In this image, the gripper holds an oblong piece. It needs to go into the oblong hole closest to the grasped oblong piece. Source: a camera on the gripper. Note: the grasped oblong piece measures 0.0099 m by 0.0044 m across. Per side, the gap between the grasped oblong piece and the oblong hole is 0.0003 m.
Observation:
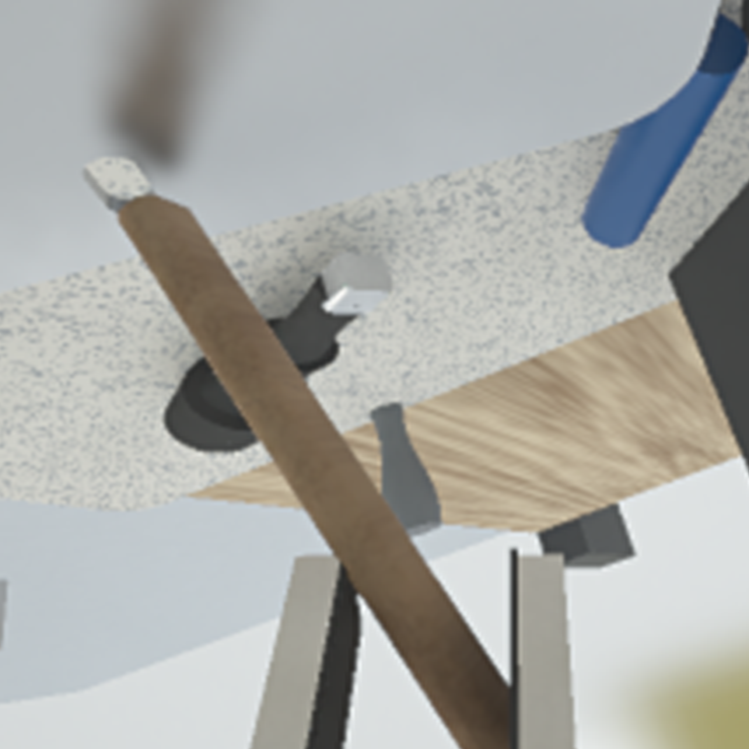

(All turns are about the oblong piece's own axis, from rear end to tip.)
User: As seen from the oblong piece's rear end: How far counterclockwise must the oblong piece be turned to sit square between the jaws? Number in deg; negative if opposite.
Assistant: -13

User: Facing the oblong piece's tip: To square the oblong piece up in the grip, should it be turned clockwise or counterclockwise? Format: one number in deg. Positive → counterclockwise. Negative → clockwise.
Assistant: +13

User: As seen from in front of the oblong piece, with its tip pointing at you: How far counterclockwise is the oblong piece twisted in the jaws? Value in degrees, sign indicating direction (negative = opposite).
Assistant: -13

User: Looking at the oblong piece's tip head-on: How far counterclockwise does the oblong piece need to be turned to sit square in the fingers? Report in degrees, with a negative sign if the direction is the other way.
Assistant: +13
